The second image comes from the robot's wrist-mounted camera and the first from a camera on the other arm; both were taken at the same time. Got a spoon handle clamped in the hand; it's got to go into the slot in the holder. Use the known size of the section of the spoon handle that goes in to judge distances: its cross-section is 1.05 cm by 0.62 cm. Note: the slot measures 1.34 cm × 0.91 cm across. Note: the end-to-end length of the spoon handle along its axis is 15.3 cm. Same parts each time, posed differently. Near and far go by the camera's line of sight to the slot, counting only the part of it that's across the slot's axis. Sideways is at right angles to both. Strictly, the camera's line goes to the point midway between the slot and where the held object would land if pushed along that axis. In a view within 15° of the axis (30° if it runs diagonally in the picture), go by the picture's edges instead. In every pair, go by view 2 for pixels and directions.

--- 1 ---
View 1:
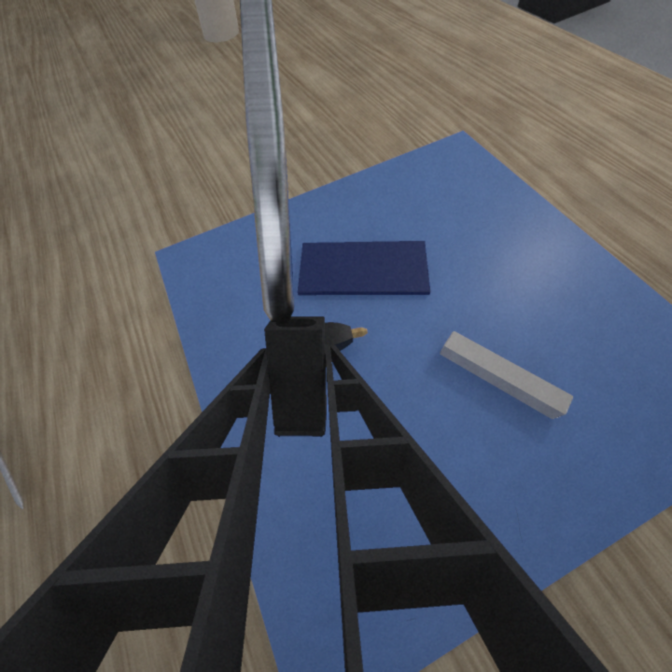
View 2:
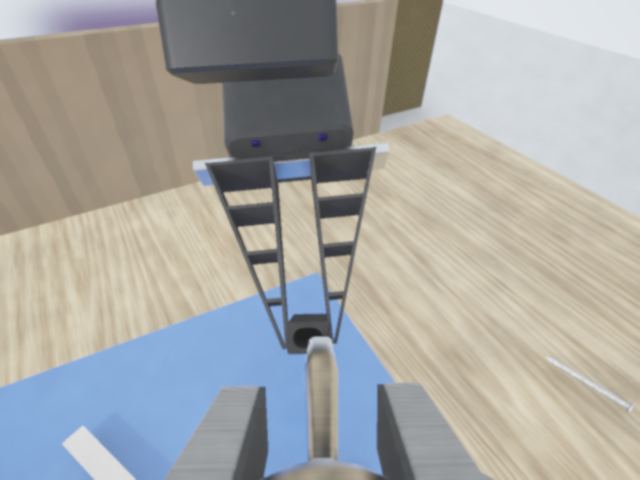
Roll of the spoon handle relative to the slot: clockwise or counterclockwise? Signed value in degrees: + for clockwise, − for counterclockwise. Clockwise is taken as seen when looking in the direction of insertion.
0
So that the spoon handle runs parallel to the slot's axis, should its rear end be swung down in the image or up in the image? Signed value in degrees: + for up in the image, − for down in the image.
0
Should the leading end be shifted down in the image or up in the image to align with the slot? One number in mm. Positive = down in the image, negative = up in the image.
-2.0
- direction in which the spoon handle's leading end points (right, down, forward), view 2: [0.00, 0.06, 1.00]

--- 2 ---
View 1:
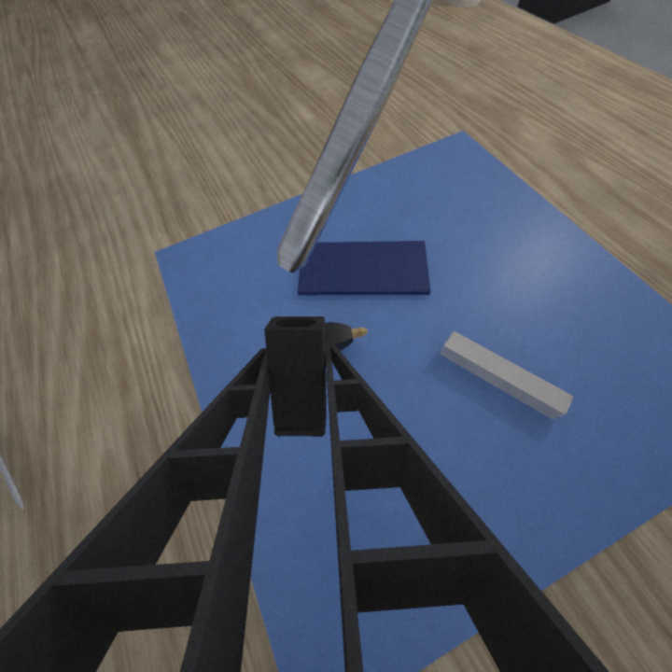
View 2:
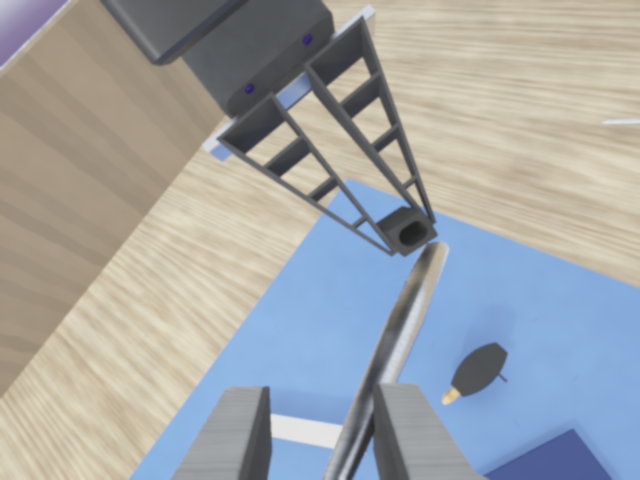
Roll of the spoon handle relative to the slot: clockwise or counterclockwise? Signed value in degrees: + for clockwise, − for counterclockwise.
17
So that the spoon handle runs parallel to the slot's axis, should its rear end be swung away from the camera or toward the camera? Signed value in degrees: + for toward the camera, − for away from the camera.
-17
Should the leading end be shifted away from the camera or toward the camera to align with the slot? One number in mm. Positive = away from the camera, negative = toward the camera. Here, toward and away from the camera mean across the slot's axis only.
-6.1
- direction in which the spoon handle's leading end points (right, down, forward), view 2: [0.41, -0.40, 0.82]

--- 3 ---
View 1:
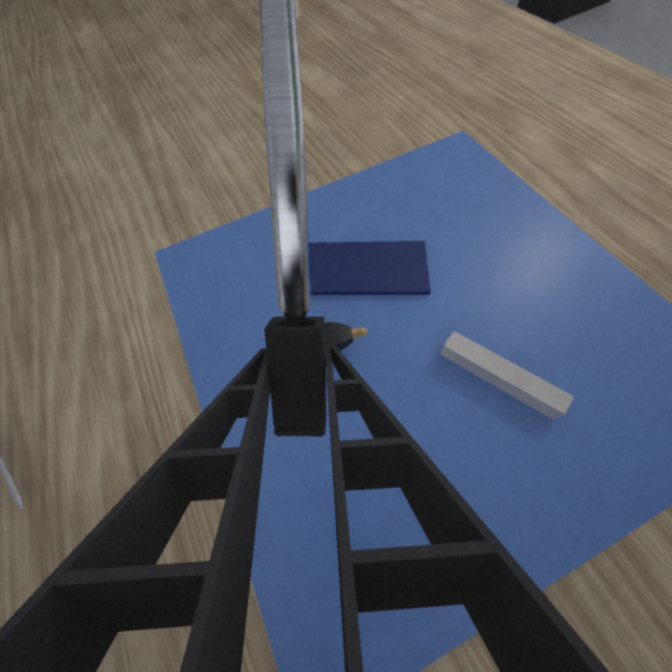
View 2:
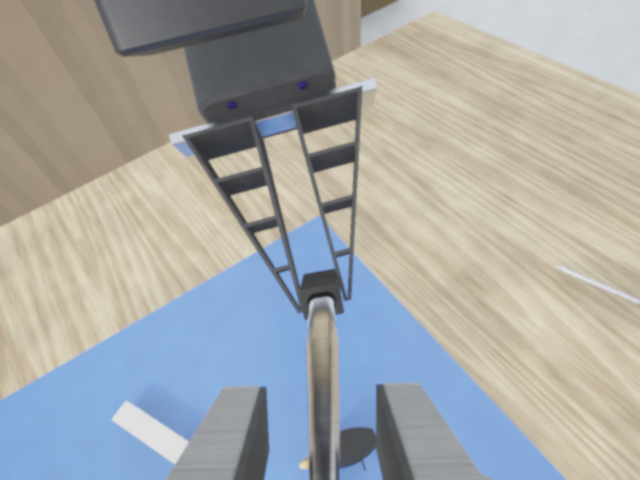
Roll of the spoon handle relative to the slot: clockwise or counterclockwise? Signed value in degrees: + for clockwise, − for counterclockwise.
0
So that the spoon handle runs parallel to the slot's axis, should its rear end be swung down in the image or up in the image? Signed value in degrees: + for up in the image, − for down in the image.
0
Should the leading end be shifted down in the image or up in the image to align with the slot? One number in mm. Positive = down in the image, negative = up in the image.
0.3
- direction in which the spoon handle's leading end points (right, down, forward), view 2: [0.00, -0.13, 0.99]

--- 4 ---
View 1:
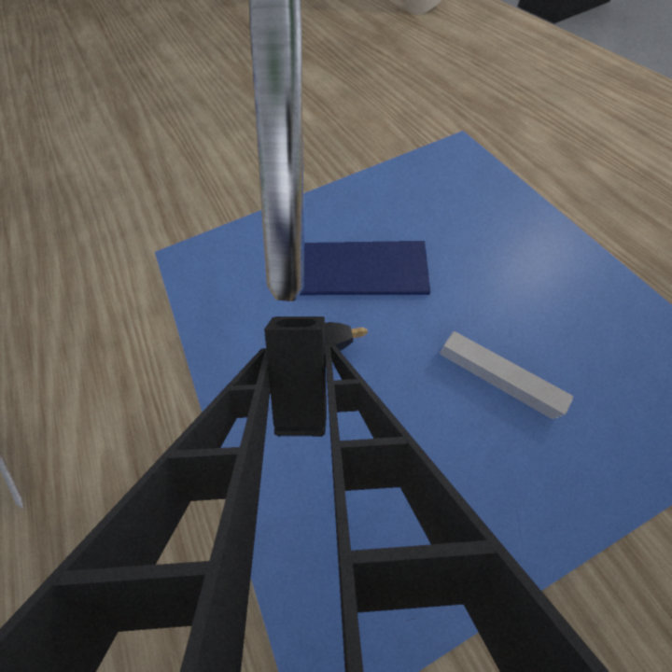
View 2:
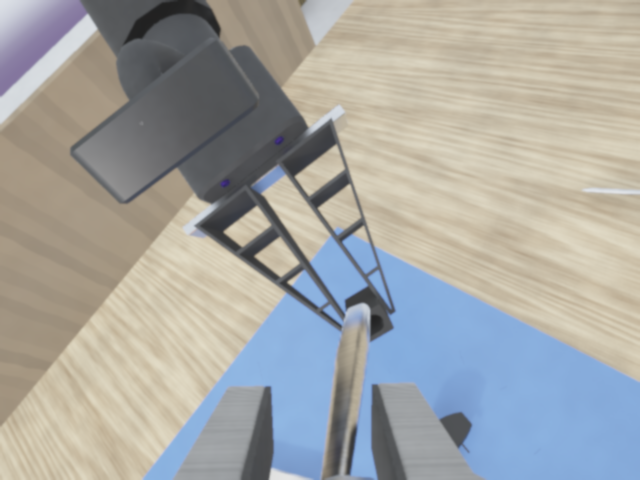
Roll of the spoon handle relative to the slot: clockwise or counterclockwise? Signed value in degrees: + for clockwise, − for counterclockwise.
9
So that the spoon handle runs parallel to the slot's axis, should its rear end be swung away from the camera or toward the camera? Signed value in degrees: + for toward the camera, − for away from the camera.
-5
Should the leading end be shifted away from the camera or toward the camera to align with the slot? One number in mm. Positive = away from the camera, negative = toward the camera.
12.6
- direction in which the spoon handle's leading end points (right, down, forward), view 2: [0.13, -0.10, 0.99]
